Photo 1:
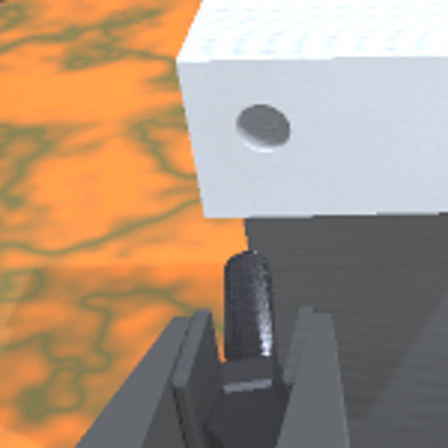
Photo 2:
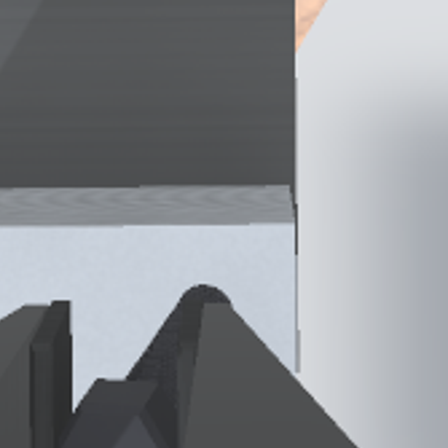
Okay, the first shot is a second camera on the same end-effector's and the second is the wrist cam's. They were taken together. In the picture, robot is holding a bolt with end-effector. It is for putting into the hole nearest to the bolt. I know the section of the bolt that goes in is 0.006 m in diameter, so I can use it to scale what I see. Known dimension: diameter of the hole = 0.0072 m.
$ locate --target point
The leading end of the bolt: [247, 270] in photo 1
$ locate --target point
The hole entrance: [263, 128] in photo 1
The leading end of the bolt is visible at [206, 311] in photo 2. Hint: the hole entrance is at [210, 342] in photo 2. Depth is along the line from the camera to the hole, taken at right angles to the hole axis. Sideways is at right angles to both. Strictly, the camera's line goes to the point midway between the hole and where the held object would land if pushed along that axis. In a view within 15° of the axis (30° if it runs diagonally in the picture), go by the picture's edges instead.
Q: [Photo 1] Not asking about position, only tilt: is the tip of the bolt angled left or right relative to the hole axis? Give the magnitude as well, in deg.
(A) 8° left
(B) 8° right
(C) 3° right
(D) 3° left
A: A
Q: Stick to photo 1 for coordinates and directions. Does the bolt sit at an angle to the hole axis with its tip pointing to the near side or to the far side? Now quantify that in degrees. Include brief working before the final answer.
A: Tip at [247, 270]
30 mm back along its center line: [252, 395]
If it were straight, that would be at [203, 417]
The difference has a component of 31.0 px to the near side
At about 6.95 px/mm, that's 31.0 / 6.95 = 4.5 mm
Its tail end leans asin(4.5 / 30) = 9° that way, so its tip points to the far side
Final answer: far side, 9°
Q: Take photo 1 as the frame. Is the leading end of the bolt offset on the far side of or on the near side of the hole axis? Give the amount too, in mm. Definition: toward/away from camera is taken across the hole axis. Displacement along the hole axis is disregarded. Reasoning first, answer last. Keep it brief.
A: Photo 1: tip at [247, 270], hole at [263, 128]
Photo 2: tip at [206, 311], hole at [210, 342]
Let g be the gap along the axis, d the offset away from photo 1's camera, and s the offset to the right in photo 1
s ≈ 3.4 mm
In photo 1 it looks 17.7 mm out along the axis: 0.5 g + 0.86 d - 0.01 s = 17.7
In photo 2 it looks -3.1 mm out along the axis: 0.28 g - 0.92 d - 0.29 s = -3.1
Solving: g = 20.7 mm, d = 8.6 mm
Final answer: far side, 8.6 mm
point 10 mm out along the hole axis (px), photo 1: [251, 165]
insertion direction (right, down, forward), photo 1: [-0.01, -0.58, 0.82]
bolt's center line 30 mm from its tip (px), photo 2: [129, 435]
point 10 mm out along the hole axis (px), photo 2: [208, 369]
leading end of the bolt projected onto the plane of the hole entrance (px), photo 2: [210, 264]
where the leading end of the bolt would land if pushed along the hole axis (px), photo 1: [272, 188]
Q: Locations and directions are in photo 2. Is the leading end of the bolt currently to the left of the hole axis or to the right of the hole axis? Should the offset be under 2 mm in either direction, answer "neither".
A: neither
